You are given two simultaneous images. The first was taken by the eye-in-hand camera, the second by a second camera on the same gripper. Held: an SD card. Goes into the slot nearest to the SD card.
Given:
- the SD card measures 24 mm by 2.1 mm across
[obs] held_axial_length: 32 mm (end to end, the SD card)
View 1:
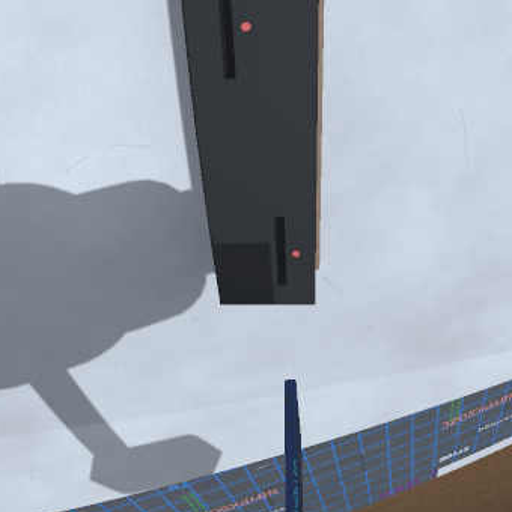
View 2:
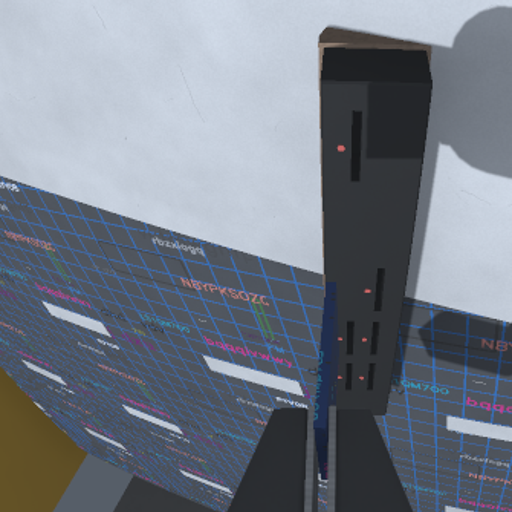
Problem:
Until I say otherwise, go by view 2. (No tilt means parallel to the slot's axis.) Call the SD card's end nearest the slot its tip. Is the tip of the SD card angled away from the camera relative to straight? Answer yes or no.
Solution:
yes
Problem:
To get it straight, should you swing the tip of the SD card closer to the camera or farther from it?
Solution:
closer
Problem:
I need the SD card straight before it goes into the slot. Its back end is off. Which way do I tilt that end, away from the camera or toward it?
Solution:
Away from the camera.
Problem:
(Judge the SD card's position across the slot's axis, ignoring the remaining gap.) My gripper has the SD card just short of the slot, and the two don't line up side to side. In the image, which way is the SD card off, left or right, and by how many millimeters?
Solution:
Left, 4.6 mm
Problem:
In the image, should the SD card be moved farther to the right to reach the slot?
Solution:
Yes
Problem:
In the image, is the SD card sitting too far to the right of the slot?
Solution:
No
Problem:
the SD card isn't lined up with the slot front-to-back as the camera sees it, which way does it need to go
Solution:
forward, toward the camera
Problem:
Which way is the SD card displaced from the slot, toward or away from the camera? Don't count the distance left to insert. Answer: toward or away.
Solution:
away
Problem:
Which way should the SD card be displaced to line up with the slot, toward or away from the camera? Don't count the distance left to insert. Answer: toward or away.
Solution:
toward
